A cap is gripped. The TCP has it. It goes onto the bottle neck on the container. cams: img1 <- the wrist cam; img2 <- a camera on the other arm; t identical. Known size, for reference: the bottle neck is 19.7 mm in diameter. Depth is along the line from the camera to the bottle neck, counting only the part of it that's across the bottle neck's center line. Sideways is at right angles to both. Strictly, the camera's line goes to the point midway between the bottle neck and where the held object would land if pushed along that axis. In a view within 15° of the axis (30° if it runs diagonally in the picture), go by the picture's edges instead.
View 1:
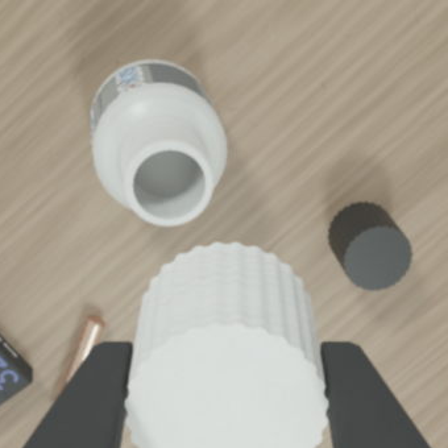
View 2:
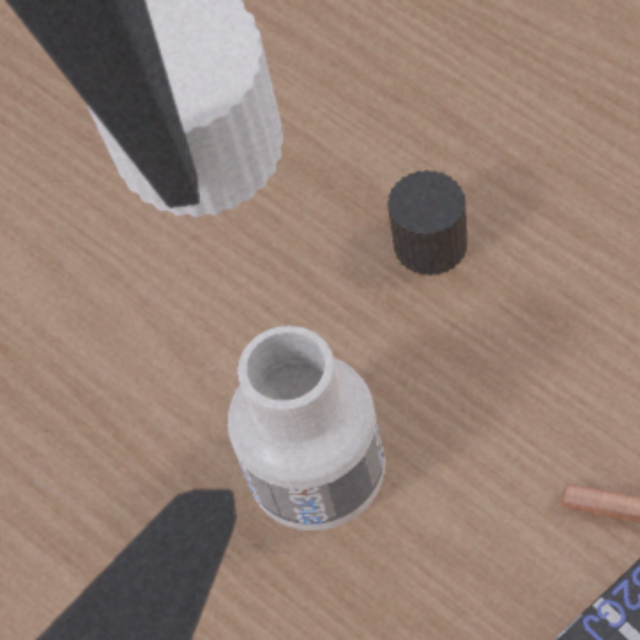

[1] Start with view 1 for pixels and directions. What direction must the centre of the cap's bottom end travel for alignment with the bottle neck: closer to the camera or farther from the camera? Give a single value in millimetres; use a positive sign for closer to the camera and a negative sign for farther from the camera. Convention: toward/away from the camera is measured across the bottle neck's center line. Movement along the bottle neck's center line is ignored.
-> -2.5

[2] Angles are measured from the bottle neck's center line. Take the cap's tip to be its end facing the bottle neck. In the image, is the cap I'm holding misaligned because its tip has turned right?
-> Yes

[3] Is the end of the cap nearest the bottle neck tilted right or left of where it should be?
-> right

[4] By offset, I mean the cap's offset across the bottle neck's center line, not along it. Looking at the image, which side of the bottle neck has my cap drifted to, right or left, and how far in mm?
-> Right, 3.1 mm

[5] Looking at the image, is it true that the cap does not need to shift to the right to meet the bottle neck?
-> Yes
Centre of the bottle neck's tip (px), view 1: [169, 185]
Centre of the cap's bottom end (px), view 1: [226, 321]
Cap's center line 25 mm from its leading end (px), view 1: [226, 412]
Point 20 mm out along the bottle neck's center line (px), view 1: [178, 218]
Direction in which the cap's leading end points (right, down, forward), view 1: [0.00, -0.45, 0.89]
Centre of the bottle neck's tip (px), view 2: [285, 366]
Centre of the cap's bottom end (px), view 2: [198, 141]
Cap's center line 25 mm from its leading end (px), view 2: [167, 53]
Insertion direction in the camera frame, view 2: [-0.03, 0.45, 0.89]
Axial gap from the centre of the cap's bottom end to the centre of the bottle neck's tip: 71.4 mm
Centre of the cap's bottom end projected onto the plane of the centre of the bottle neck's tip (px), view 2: [269, 358]
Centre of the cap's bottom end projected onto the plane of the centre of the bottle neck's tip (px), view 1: [180, 170]

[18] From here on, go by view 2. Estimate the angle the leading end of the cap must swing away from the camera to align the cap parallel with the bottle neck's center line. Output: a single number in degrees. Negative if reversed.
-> -8

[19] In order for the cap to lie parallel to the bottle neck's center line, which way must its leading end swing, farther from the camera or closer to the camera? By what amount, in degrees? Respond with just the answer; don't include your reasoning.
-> Closer, 8 deg
